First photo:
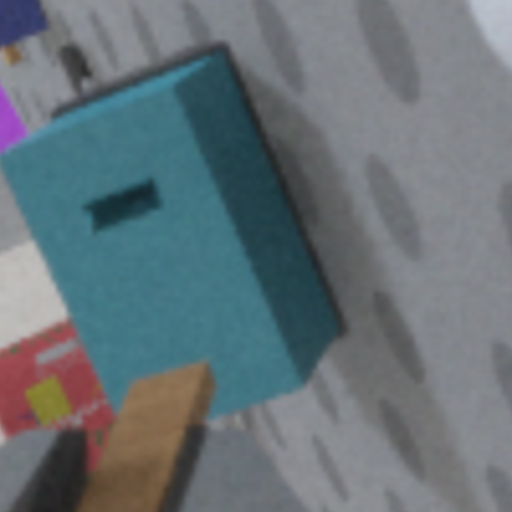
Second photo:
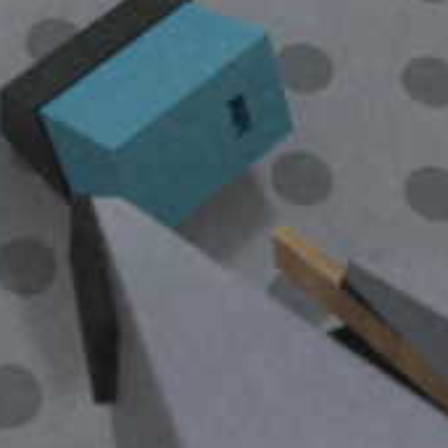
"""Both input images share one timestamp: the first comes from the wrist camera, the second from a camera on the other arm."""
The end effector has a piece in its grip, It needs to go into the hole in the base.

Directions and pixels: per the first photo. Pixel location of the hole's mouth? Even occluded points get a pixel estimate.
(123, 206)
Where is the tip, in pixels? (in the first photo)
(174, 383)
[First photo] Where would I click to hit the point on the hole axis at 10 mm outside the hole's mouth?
(96, 228)
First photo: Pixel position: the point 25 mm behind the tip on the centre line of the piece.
(134, 494)
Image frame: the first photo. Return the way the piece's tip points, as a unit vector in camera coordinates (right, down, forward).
[0.05, -0.40, 0.91]
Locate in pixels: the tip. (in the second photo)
(280, 245)
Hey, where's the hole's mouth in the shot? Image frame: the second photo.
(241, 116)
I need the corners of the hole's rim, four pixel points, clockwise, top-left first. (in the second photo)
(229, 103), (242, 92), (252, 129), (239, 139)
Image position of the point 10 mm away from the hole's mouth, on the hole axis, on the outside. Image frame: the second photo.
(278, 133)
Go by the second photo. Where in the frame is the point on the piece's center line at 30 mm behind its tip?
(401, 343)
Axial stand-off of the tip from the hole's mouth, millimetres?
25 mm
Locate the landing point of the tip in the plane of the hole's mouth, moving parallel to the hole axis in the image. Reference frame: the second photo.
(187, 193)
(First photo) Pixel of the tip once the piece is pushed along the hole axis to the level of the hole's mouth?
(232, 312)
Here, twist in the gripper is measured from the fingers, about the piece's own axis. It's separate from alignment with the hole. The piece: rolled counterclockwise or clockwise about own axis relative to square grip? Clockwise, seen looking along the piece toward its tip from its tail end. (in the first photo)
counterclockwise
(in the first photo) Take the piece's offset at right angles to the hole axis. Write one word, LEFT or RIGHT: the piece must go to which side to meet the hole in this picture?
LEFT
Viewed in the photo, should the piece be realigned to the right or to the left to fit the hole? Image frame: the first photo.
Left
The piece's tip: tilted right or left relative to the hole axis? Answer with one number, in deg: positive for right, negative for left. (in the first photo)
-7
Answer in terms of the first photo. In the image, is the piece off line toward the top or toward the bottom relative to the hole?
Toward the bottom
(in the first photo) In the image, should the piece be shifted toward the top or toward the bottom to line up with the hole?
Toward the top
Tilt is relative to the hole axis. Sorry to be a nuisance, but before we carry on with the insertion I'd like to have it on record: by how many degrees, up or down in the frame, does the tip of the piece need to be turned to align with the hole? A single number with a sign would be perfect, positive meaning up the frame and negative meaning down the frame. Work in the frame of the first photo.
-4°
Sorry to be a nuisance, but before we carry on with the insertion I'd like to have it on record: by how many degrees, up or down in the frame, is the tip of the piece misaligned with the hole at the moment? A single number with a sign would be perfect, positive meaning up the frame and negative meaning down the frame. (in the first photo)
+4°
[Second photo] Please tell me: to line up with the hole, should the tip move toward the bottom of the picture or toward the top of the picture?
up
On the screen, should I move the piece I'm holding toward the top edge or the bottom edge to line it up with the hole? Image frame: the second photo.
top
